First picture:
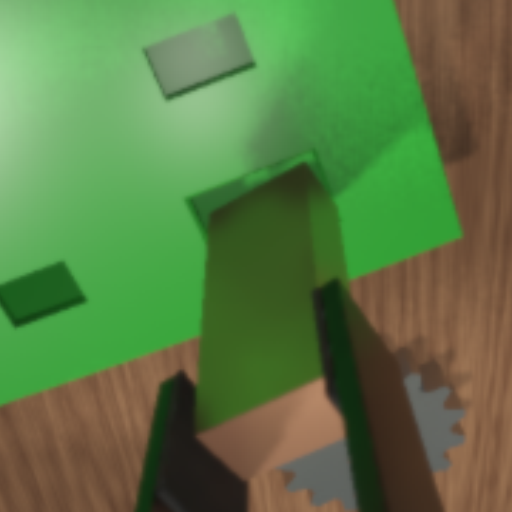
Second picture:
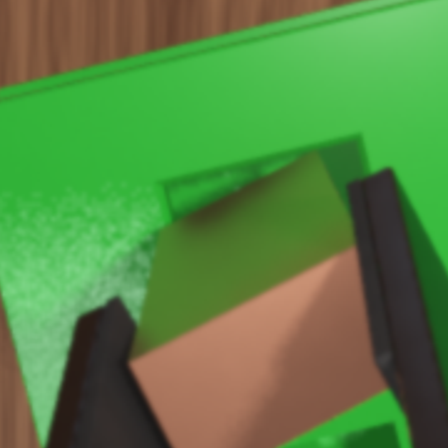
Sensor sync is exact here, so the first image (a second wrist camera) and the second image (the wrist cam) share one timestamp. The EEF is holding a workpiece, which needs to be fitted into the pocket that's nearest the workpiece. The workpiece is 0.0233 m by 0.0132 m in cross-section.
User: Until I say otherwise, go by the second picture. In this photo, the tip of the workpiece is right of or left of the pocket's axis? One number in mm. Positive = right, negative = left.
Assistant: -1.7

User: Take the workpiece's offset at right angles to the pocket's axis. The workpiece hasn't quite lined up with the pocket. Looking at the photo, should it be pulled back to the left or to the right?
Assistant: It should be pulled back to the right.

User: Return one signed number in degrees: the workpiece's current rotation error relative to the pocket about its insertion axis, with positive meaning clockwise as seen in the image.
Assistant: -13

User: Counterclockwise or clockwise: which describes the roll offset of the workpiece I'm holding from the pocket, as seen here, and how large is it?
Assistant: Counterclockwise, 13°.

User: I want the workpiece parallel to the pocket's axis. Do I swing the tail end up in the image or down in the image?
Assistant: down

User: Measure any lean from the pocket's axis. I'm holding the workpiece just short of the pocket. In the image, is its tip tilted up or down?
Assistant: Down

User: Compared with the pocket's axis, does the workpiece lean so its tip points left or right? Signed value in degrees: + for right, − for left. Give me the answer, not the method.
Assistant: -6

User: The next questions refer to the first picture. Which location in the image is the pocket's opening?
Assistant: [264, 209]

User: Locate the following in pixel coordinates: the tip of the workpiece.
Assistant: [273, 209]

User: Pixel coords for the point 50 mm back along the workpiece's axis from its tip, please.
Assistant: [279, 378]

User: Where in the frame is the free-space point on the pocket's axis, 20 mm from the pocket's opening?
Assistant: [276, 262]

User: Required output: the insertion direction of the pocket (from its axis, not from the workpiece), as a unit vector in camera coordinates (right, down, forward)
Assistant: [-0.19, -0.45, 0.87]

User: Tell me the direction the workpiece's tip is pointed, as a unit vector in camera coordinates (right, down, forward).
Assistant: [-0.08, -0.51, 0.86]

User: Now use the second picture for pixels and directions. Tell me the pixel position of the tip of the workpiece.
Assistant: [260, 232]

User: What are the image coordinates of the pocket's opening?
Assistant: [274, 224]

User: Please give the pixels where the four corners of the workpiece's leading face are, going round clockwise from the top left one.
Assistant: [160, 228], [315, 149], [359, 235], [204, 315]

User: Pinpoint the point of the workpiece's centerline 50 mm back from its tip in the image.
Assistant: [273, 332]

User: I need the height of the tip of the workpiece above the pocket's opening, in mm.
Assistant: 1.5 mm

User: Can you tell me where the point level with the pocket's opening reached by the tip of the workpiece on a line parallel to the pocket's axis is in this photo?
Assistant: [261, 229]

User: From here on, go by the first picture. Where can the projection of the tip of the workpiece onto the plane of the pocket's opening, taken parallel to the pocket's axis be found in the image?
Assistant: [272, 205]
